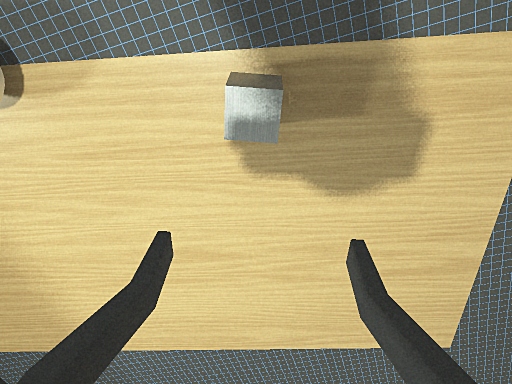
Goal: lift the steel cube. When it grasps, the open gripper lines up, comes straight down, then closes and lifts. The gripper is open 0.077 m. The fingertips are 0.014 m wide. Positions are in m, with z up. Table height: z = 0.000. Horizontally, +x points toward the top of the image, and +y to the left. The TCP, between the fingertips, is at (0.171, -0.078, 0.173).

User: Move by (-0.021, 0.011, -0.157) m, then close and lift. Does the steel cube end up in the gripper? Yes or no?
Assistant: No
